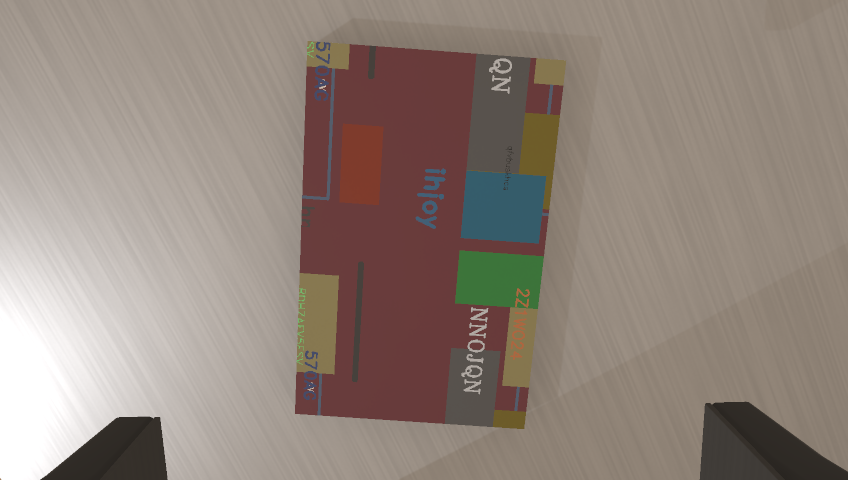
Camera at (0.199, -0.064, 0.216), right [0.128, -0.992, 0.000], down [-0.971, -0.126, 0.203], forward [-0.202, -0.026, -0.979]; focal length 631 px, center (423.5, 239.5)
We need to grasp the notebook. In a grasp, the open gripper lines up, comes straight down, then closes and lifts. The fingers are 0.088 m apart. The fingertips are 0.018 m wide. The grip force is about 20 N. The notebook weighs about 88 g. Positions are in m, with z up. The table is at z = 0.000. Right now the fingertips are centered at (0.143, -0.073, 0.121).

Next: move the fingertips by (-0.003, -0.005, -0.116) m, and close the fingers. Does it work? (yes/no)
no

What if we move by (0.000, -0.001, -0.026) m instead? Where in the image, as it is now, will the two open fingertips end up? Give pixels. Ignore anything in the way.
(223, 396) and (650, 385)

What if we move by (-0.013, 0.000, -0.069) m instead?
(264, 370) and (582, 362)

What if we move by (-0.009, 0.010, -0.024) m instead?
(165, 432) and (594, 422)

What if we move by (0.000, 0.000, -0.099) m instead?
(289, 294) and (566, 287)

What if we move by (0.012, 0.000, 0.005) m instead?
(157, 414) and (731, 399)
